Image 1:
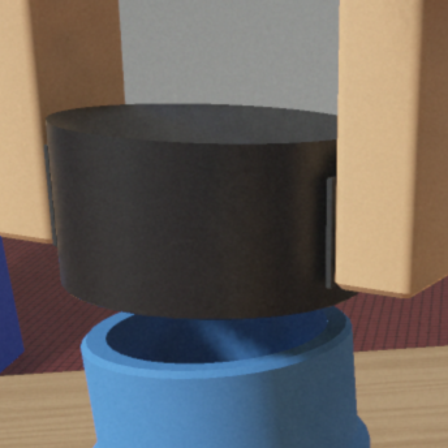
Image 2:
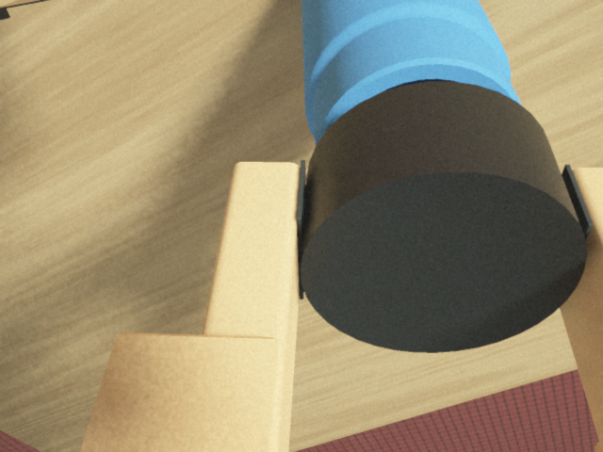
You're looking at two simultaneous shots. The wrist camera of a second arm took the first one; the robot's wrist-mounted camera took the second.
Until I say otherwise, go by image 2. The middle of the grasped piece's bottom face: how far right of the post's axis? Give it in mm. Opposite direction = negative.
-0.4
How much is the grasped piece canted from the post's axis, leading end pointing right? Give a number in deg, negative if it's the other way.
4
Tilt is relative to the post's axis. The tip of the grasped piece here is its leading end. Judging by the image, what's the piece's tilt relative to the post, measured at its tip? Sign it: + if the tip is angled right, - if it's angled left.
4°
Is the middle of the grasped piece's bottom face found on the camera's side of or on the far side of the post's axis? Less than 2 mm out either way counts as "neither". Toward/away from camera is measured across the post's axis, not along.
neither
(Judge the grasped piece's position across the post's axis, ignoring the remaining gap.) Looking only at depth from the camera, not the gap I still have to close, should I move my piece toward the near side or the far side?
Toward the near side.
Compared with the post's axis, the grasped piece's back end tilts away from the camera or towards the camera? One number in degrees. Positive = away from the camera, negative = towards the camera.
1
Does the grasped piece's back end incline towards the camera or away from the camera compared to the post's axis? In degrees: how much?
1° away
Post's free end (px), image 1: (218, 327)
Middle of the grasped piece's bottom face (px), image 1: (216, 278)
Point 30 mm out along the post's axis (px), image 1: (196, 143)
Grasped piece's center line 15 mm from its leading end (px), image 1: (213, 186)
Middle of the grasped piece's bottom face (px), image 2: (426, 183)
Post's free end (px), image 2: (420, 155)
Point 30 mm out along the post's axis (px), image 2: (446, 255)
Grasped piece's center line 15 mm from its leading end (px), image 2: (433, 236)
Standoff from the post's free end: 8.1 mm
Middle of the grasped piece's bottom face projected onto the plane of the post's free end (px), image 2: (420, 160)
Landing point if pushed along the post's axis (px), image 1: (222, 324)
